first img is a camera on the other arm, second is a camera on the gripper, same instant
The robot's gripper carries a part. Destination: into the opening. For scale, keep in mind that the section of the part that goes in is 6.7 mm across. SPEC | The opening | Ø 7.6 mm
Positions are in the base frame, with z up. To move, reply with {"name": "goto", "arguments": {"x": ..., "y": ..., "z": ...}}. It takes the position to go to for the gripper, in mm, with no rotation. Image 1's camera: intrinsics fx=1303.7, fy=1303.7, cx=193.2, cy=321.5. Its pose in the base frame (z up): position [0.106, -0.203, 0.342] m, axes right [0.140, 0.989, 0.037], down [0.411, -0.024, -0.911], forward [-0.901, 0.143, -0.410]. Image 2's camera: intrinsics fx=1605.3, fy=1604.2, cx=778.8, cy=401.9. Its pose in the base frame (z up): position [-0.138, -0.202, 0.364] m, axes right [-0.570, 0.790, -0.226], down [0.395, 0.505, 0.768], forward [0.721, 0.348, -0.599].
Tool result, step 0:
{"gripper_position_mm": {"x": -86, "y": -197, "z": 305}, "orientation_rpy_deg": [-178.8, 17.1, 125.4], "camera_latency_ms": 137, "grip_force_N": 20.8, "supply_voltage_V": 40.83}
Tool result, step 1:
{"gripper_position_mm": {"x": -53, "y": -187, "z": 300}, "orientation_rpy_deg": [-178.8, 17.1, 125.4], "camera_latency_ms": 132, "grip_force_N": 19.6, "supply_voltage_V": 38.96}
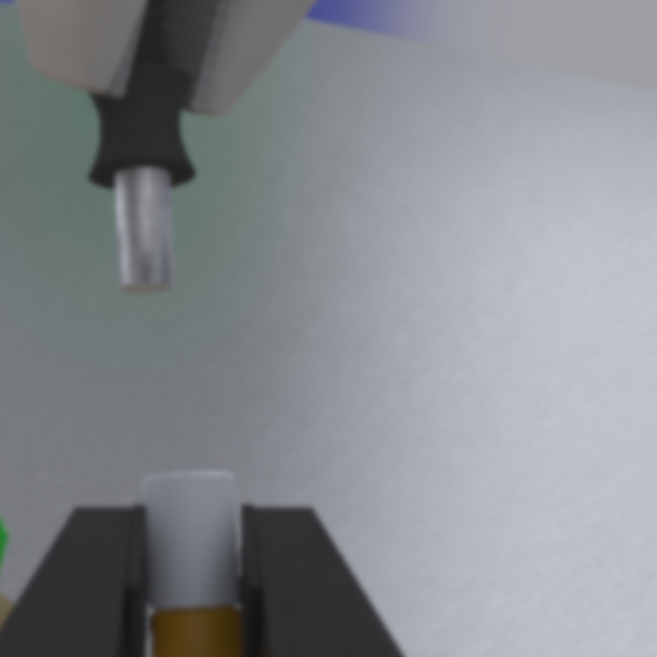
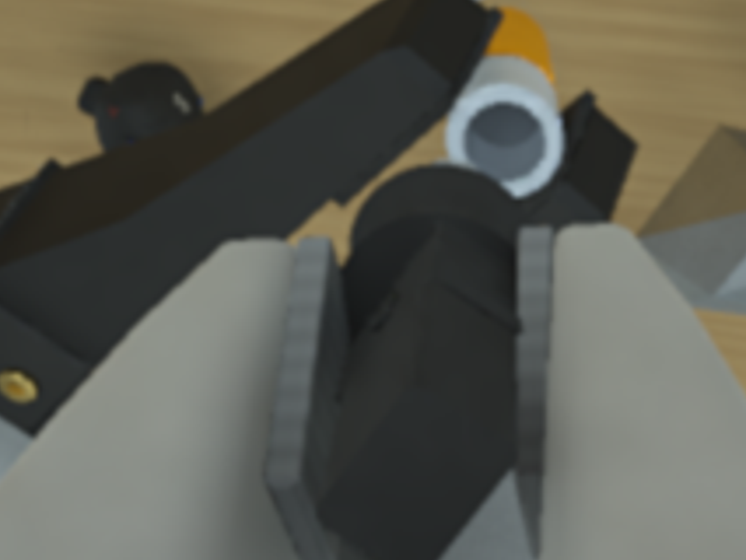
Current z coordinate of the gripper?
300 mm
